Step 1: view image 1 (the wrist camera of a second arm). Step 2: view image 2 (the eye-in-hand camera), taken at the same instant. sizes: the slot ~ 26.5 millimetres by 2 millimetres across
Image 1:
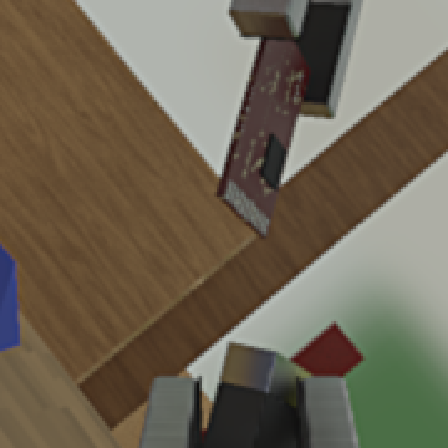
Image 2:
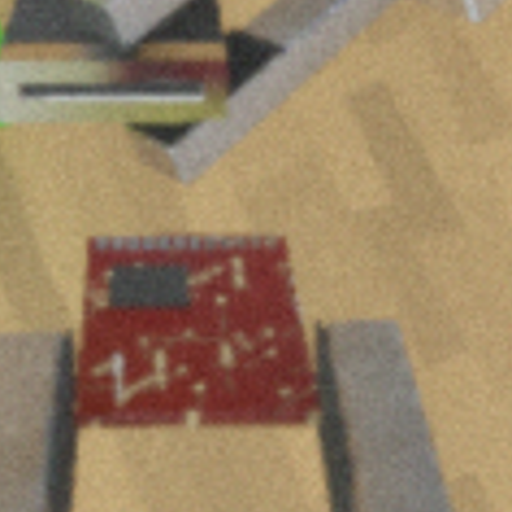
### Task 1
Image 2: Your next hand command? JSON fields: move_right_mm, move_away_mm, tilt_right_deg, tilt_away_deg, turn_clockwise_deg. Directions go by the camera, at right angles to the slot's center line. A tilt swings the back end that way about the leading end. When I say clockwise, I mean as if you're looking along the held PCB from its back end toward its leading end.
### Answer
{"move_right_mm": -11.1, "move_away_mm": -10.6, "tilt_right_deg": -1, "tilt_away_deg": 1, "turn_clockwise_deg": -1}
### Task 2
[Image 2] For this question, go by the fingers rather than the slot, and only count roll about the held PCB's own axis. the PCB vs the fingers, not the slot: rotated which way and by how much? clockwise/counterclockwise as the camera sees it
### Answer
clockwise, 2°
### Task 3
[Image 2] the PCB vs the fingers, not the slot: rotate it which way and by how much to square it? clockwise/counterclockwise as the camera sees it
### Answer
counterclockwise, 2°
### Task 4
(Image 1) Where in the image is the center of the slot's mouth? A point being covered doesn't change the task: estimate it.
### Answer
[279, 363]
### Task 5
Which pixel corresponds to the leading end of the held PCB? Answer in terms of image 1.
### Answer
[242, 219]
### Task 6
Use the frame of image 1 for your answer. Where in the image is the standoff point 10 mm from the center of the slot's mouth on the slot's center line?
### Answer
[291, 314]
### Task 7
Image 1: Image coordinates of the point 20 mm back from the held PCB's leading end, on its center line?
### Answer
[266, 128]
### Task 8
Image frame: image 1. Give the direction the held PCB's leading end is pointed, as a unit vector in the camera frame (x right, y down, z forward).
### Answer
[-0.25, 0.91, -0.32]
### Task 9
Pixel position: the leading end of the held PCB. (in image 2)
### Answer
[186, 239]
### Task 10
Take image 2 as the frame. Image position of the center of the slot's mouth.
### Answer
[111, 91]
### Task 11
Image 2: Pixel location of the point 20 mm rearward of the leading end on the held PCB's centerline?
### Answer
[191, 318]
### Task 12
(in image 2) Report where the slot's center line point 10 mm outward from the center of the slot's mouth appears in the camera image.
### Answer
[108, 118]
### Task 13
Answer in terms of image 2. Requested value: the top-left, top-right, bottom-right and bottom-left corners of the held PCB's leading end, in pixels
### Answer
[88, 234], [284, 233], [284, 244], [88, 246]
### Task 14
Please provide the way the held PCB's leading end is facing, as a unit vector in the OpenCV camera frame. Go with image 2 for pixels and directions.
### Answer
[-0.02, -0.27, 0.96]
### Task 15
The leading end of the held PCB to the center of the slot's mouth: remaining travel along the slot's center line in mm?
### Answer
24.8 mm
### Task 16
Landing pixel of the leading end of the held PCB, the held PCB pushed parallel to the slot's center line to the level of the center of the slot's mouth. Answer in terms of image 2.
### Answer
[184, 160]
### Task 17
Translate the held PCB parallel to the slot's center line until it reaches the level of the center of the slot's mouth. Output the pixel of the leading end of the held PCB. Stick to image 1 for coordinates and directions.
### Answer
[209, 341]
